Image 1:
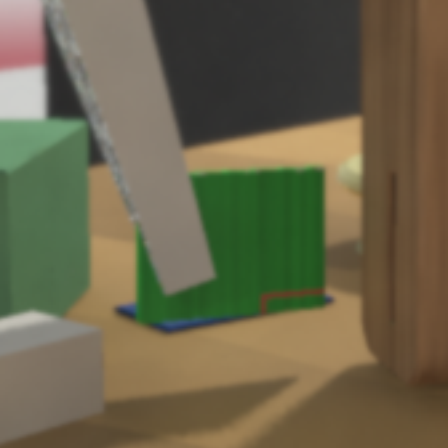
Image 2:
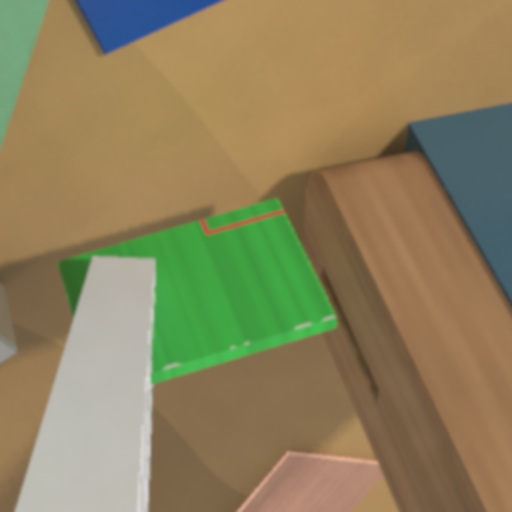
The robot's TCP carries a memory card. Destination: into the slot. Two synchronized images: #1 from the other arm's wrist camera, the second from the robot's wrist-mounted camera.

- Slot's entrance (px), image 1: (391, 248)
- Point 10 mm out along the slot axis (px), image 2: (280, 343)
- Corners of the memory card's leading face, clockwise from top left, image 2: (277, 197), (336, 316), (337, 327), (278, 208)
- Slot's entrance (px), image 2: (347, 328)

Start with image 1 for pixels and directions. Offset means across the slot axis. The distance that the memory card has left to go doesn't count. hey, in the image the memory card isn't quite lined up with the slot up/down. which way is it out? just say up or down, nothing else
up

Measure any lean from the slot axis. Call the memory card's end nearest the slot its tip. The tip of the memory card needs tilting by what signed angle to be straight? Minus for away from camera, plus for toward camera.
+6°

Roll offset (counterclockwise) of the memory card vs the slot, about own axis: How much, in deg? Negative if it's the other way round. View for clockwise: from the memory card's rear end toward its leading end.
3

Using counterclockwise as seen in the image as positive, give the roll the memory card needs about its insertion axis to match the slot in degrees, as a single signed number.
-3
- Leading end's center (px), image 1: (322, 237)
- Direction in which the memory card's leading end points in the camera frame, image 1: [0.90, -0.04, 0.43]
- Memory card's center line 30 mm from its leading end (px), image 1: (149, 248)

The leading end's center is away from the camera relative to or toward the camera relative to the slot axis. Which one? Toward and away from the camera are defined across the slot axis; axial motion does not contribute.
Away
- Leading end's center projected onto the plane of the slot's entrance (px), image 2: (352, 249)
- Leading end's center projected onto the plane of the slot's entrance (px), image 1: (360, 234)
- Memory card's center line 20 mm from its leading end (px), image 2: (163, 301)
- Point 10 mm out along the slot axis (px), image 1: (332, 252)
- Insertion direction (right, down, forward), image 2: [0.96, -0.20, 0.18]
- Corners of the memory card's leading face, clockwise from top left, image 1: (320, 165), (325, 166), (325, 308), (320, 306)
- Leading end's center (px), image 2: (306, 259)

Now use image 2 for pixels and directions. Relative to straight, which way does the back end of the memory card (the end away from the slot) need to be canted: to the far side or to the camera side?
Camera side

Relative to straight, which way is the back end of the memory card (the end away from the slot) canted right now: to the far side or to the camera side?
Far side
